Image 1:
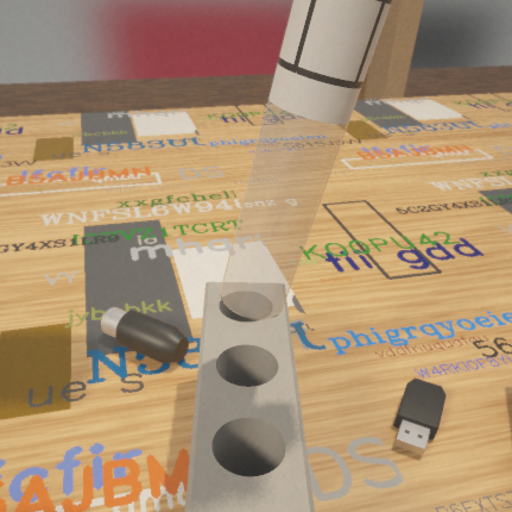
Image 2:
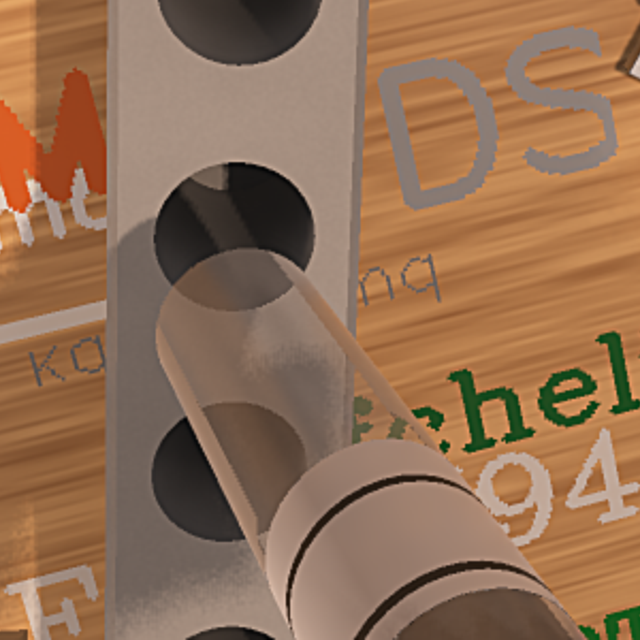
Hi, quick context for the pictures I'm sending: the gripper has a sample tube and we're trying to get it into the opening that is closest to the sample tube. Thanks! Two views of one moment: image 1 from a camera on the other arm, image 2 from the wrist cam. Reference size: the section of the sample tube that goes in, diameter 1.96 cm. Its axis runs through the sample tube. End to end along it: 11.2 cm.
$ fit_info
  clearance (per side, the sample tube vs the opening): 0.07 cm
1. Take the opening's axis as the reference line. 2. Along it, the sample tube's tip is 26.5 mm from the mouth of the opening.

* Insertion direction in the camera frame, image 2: [-0.20, -0.23, 0.95]
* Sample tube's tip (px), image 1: (250, 302)
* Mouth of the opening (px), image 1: (247, 364)
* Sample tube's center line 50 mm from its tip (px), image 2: (355, 513)
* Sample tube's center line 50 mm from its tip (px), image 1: (302, 132)
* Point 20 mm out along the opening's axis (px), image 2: (236, 294)
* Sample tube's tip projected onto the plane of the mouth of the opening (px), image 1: (247, 367)
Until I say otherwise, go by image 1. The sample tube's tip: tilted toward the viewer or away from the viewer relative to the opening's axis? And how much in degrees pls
Toward, 2°
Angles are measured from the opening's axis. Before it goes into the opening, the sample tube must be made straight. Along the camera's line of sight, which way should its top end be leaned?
Toward the camera
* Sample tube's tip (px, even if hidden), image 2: (237, 324)
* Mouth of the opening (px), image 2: (235, 237)
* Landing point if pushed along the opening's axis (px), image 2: (235, 245)
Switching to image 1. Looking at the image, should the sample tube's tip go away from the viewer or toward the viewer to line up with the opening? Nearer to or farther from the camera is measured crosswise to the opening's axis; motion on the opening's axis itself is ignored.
Away
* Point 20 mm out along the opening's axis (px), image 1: (249, 317)
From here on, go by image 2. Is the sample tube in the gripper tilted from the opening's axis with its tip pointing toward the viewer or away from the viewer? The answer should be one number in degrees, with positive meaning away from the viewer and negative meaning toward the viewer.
1
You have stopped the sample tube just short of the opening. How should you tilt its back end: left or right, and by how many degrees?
Left, 12°
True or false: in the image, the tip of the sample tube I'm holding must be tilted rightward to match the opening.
True
